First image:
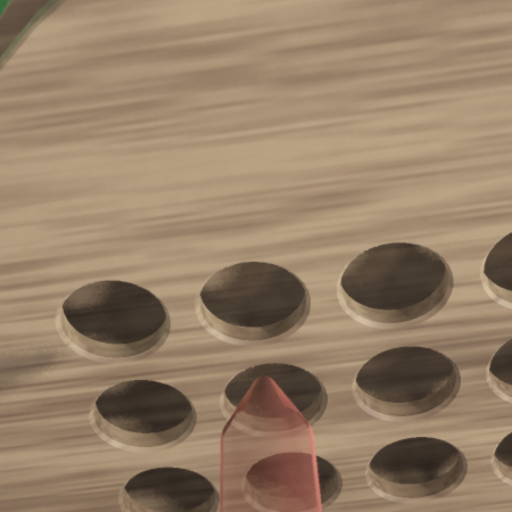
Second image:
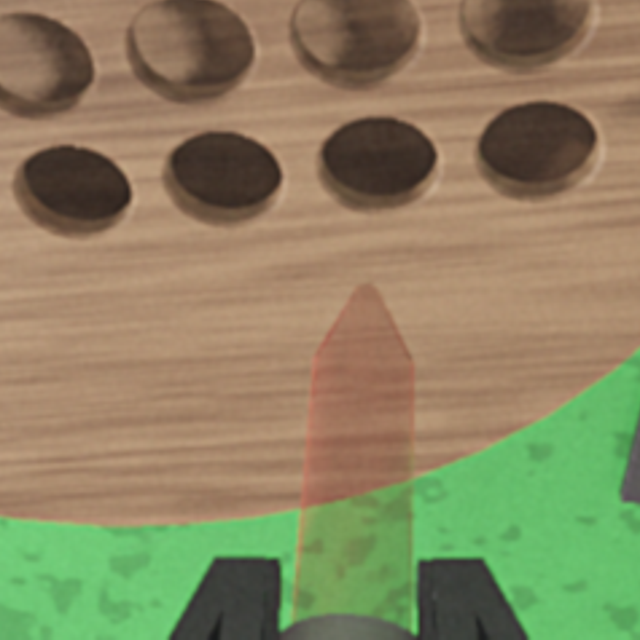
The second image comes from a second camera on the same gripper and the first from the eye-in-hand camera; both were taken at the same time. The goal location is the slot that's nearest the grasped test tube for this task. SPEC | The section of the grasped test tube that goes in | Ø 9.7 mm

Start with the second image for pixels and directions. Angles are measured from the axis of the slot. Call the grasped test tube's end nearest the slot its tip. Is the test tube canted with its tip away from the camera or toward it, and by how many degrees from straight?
Tip toward the camera, 8°
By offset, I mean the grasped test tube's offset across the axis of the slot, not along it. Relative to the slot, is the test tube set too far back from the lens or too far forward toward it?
Too far back from the lens, 3.3 mm.
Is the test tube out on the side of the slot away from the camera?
Yes
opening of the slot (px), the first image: x=252, y=305
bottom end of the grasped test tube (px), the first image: x=264, y=385
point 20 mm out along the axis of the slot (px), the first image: x=255, y=433
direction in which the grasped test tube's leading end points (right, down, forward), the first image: [-0.03, -0.43, 0.90]
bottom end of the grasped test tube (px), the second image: x=366, y=291
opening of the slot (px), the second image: x=379, y=166
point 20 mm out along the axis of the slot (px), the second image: x=376, y=295
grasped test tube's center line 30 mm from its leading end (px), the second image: x=353, y=588
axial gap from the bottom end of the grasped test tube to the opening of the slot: 16.1 mm
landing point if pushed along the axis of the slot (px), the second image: x=369, y=189
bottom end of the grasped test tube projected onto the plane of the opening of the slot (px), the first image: x=260, y=285
